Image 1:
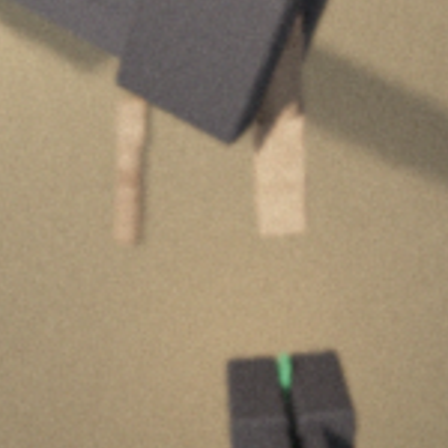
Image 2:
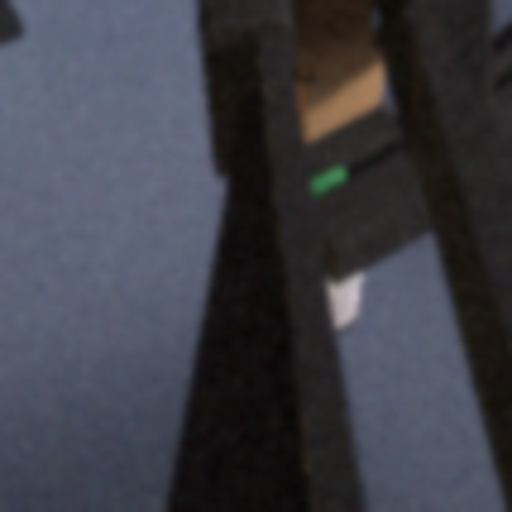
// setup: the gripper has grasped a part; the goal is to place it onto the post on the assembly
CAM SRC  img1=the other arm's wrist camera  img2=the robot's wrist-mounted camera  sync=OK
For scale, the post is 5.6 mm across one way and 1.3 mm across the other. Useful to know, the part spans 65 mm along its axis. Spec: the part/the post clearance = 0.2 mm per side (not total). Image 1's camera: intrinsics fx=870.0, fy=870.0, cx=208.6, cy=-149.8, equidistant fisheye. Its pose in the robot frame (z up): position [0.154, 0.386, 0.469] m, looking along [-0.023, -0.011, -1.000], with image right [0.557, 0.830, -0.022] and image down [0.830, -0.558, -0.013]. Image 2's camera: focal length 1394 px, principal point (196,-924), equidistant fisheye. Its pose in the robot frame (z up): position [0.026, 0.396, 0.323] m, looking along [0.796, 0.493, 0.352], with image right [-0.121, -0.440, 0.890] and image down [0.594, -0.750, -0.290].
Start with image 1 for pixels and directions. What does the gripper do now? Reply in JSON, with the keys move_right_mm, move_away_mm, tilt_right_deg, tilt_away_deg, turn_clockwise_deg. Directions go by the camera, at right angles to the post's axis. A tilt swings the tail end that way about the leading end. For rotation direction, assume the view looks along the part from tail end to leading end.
{"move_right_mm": 0.2, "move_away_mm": -0.1, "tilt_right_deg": 0, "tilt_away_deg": 0, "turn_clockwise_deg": 0}
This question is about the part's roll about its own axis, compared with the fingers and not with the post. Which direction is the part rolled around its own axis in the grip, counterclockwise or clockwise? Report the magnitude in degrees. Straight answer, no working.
Counterclockwise, 25°
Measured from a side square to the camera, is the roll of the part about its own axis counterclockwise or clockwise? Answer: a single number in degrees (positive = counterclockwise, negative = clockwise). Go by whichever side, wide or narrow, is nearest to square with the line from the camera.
5
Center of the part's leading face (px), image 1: (280,218)
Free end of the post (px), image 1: (284,362)
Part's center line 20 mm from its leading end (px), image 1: (276,94)
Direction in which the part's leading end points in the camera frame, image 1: [0.05, 1.00, 0.06]
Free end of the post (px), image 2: (326,179)
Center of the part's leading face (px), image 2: (329,104)
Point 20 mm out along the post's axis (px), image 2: (328,125)
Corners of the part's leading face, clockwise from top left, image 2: (276,106), (352,65), (382,102), (304,145)
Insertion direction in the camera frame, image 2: [0.06, 0.91, 0.40]
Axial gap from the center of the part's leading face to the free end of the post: 27 mm
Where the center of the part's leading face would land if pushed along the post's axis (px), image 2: (326,180)
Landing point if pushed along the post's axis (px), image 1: (283,362)
